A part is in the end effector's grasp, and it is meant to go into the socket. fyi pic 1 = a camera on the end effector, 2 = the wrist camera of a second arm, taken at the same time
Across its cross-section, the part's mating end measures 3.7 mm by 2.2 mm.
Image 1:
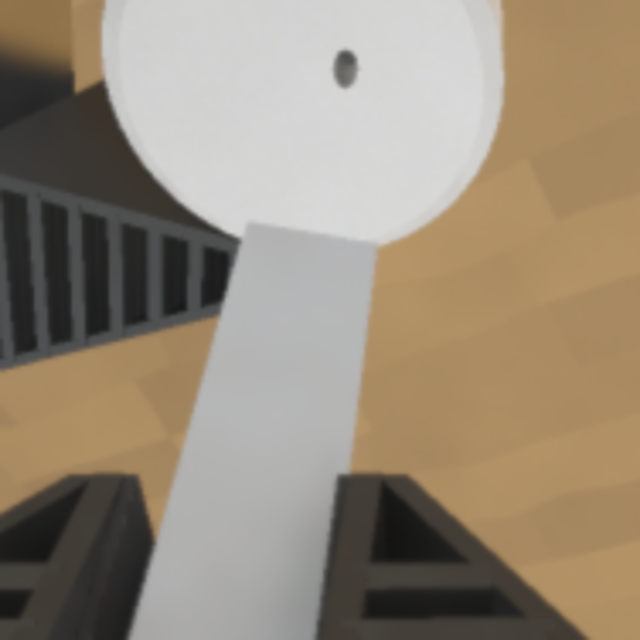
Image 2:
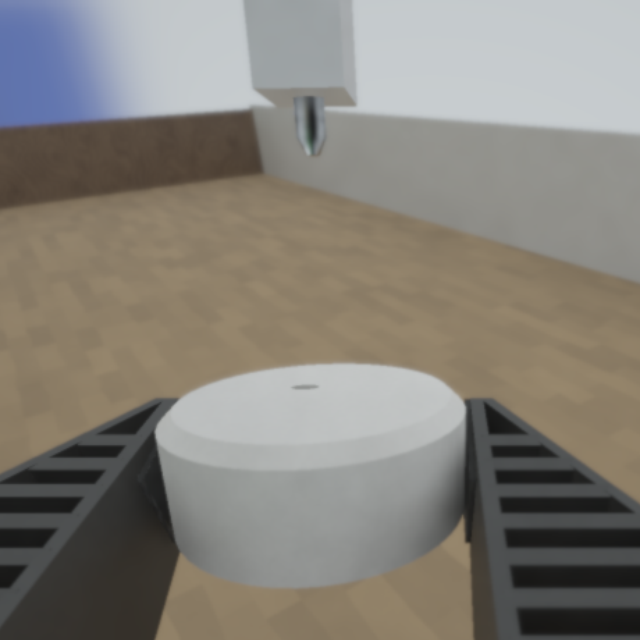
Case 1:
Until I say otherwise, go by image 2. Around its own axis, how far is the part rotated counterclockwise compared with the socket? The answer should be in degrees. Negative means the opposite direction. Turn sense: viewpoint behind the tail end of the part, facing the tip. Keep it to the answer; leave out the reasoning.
-3

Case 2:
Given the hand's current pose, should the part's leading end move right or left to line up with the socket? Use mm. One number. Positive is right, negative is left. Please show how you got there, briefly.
Tip at [313, 155], socket at [305, 387]
Gap along the axis ≈ 29.5 mm
Pushed straight in, it lands at [330, 386]
Its miss has a component of 25.0 px right
Scale that way ≈ 7.24 px/mm
Offset = 25.0 / 7.24 = 3.5 mm
Answer: -3.5
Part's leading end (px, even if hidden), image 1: [314, 250]
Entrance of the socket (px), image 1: [345, 69]
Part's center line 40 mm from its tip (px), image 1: [249, 577]
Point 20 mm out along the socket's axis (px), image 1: [327, 160]
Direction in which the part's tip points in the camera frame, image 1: [-0.01, -0.66, 0.75]
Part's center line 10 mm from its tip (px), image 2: [305, 61]
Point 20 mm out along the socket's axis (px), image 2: [291, 237]
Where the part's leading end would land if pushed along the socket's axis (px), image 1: [342, 103]

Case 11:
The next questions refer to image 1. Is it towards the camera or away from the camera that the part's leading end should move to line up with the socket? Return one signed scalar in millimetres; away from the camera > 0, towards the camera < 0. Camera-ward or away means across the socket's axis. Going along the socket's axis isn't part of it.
-3.5

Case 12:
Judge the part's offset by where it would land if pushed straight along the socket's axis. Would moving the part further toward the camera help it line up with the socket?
Yes
